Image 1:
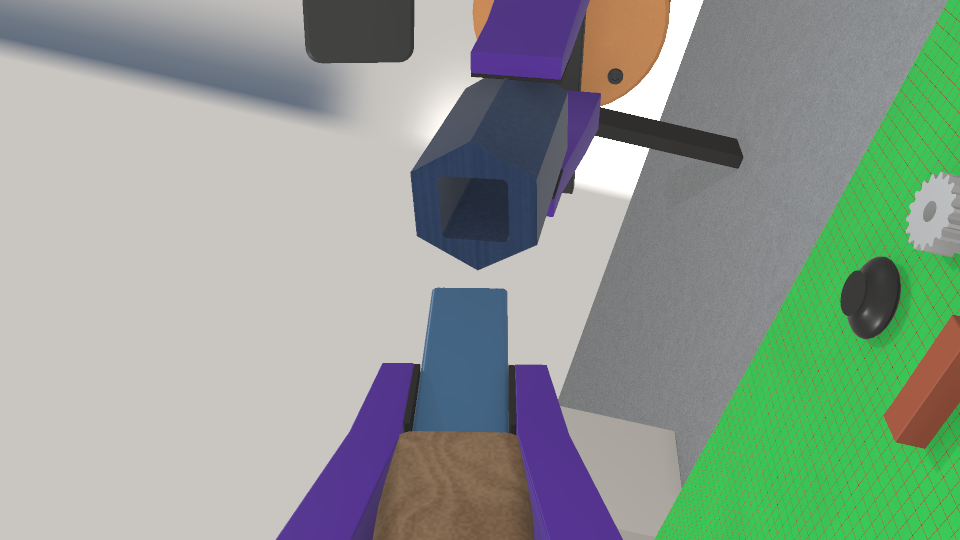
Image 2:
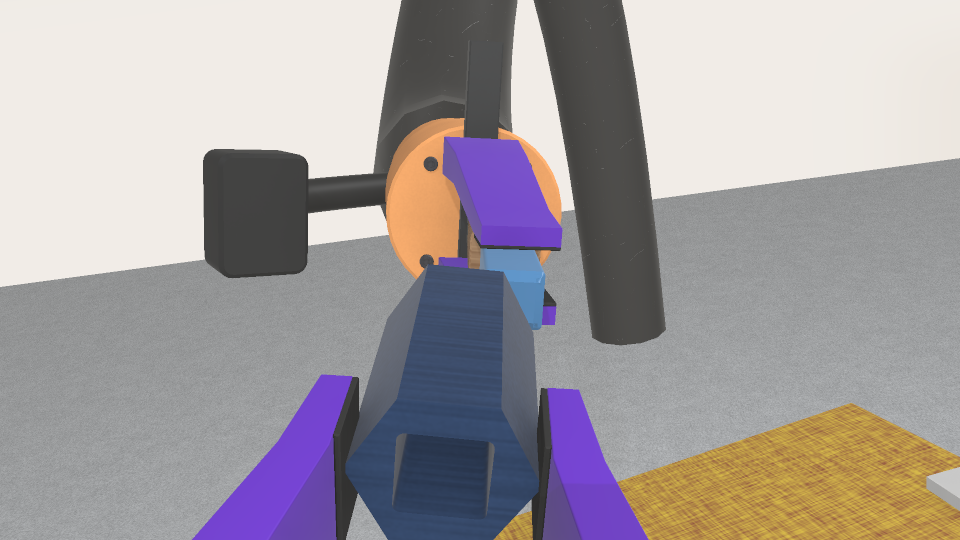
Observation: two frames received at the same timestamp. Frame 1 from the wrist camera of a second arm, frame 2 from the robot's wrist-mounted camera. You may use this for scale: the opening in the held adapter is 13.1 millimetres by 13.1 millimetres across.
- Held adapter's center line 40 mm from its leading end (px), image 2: (444, 457)
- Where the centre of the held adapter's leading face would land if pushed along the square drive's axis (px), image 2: (460, 300)
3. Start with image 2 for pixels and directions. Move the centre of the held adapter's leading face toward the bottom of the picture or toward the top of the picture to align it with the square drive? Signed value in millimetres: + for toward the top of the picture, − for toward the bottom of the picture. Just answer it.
-0.4
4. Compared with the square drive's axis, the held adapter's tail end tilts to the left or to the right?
Left
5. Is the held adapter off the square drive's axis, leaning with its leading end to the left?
No
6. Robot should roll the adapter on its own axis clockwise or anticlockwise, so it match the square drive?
anticlockwise
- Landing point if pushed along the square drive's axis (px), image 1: (470, 258)
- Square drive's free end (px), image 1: (470, 312)
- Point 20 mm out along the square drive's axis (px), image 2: (520, 330)
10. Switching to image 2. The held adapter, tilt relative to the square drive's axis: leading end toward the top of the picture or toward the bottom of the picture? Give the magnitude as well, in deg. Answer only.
Up, 11°
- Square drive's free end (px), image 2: (513, 302)
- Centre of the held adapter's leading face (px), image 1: (473, 209)
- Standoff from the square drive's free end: 17.9 mm
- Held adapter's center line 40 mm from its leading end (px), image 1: (513, 125)
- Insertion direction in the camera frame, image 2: [-0.02, -0.22, 0.98]
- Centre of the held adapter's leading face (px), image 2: (460, 325)
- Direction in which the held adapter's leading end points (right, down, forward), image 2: [0.03, -0.40, 0.92]
